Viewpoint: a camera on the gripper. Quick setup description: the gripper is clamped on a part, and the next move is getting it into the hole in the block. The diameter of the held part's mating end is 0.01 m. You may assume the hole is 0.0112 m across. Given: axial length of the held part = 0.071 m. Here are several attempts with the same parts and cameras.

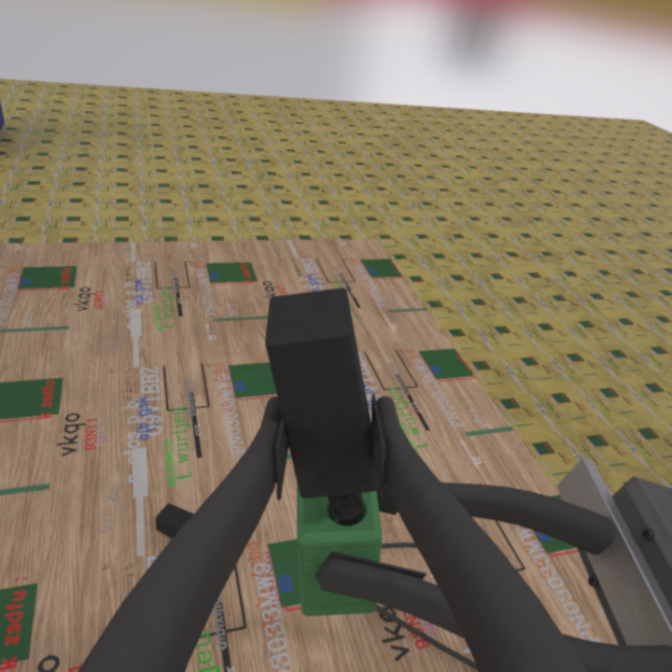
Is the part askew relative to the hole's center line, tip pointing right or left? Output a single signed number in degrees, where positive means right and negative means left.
8
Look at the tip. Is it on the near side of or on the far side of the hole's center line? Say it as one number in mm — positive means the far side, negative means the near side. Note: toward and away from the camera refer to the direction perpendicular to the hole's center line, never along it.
-0.3
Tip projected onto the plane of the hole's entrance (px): (347, 509)

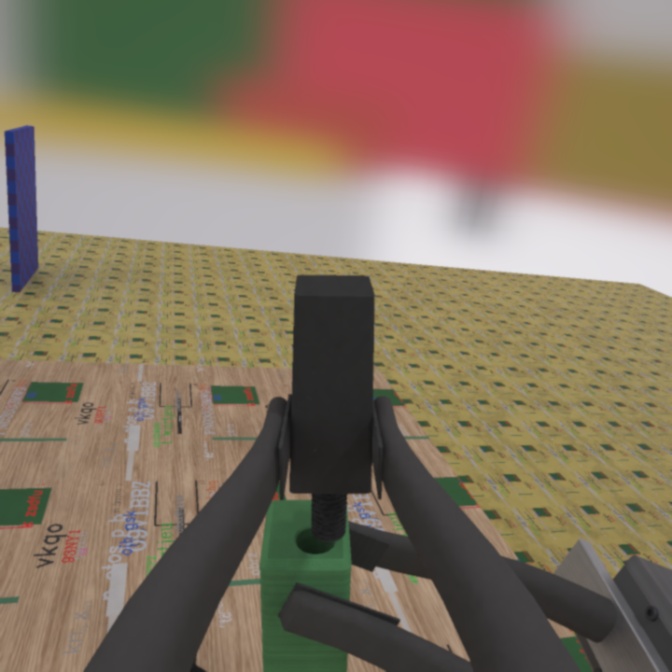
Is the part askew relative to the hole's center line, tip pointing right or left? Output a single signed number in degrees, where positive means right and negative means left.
0
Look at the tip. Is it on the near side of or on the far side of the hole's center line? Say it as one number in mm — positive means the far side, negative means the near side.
-0.1
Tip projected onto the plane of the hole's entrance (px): (328, 539)

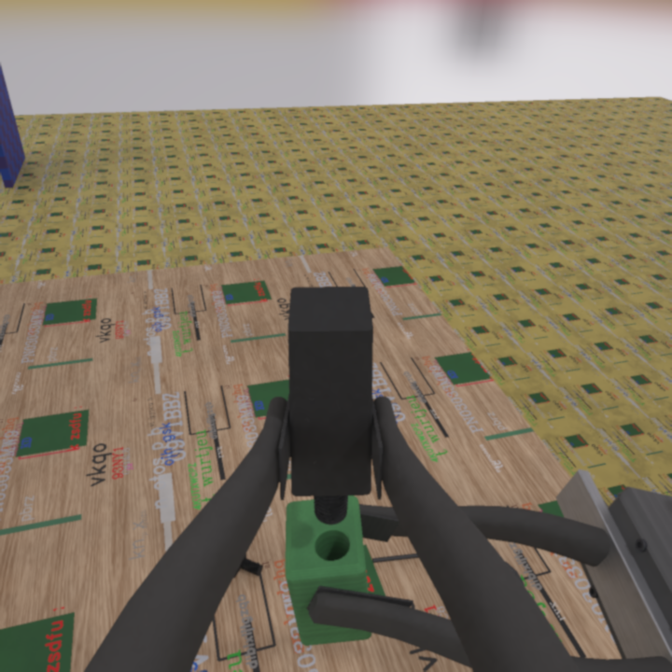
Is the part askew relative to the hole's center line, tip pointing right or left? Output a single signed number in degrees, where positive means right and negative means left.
-5
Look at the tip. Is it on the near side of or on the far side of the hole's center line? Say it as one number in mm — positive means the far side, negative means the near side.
-1.9
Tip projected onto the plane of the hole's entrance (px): (336, 548)

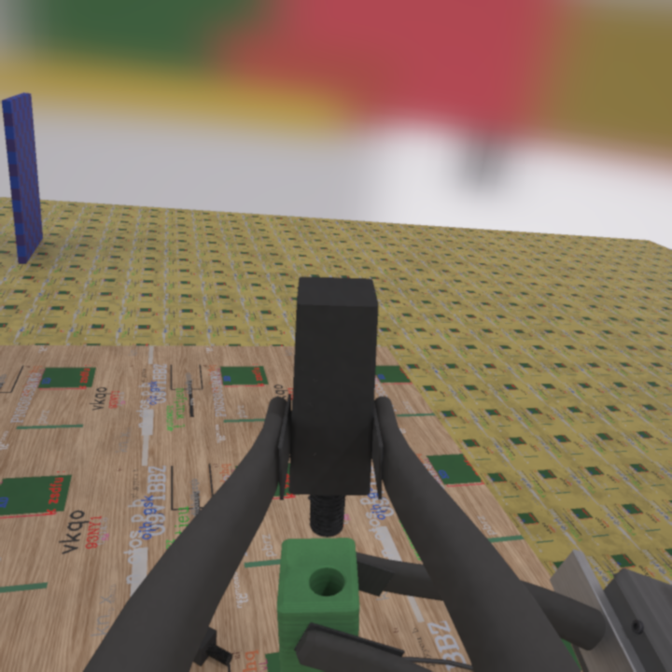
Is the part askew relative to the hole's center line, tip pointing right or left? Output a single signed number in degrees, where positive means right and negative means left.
-2
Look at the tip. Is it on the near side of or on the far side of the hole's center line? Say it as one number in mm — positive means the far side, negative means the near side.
-4.2
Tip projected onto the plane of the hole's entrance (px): (327, 591)

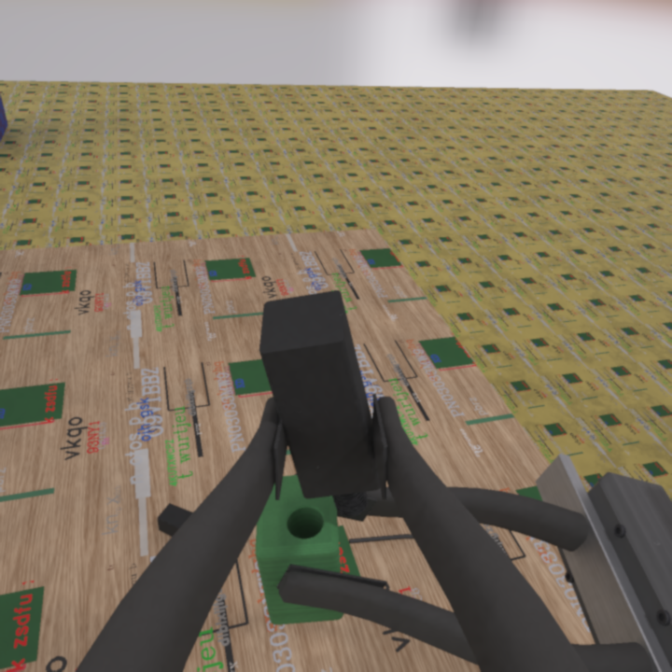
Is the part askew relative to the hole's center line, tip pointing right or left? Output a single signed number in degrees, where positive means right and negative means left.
8
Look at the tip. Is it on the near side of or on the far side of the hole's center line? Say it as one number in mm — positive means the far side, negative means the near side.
0.4
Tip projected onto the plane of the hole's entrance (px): (352, 516)
